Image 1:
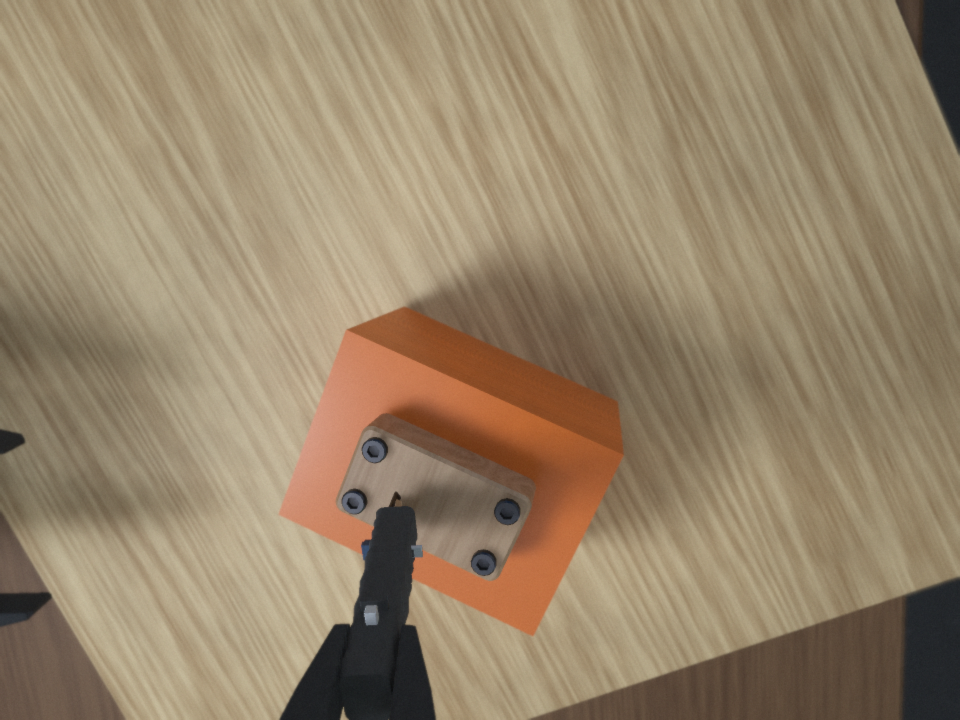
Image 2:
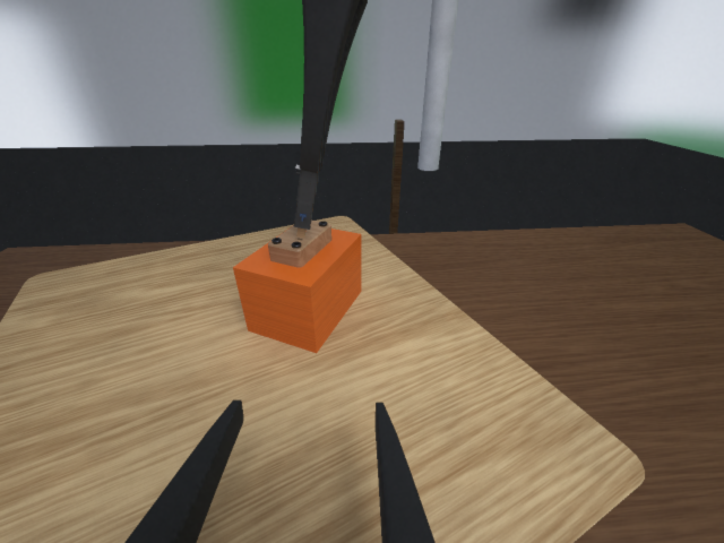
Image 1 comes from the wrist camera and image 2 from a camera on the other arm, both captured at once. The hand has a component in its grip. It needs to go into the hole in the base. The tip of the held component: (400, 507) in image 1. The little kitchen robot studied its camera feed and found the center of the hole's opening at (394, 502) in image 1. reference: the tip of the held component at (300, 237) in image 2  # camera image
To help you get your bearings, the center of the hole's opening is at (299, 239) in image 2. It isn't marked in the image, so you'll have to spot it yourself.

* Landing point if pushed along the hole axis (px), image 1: (400, 506)

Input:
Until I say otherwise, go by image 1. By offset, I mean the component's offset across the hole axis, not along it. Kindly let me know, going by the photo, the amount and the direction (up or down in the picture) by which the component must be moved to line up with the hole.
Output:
Up, 1 mm
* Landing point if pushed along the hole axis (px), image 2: (300, 238)
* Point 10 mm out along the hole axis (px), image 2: (297, 226)
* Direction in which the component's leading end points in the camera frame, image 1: [-0.01, -0.38, 0.92]
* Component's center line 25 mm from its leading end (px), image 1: (389, 569)
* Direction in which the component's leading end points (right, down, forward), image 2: [-0.20, 0.91, 0.36]
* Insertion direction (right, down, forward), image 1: [0.17, -0.19, 0.97]
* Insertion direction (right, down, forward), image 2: [0.00, 0.85, 0.53]
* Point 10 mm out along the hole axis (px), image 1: (383, 518)

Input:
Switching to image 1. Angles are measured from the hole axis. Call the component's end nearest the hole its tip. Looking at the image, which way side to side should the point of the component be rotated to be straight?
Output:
Right

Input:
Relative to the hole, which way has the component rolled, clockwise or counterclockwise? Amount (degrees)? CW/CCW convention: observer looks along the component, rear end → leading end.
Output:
25 degrees counterclockwise

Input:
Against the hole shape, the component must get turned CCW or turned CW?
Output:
CW

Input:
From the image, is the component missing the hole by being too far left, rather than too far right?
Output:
No

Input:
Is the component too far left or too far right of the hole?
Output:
right

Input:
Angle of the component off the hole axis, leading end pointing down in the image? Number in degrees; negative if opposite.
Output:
-11

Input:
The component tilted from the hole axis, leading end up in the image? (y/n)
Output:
Yes
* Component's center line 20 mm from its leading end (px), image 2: (304, 210)
